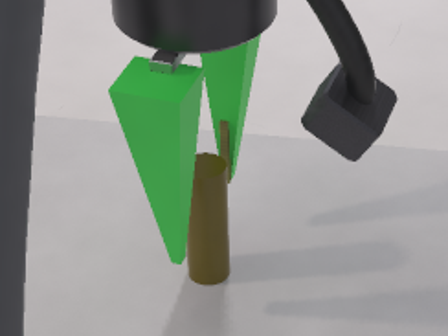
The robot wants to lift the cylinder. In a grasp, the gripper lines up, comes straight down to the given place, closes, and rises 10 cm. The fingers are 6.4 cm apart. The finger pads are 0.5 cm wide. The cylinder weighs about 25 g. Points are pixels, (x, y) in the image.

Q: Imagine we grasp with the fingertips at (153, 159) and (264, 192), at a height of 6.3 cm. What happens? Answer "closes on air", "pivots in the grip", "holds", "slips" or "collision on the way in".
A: holds
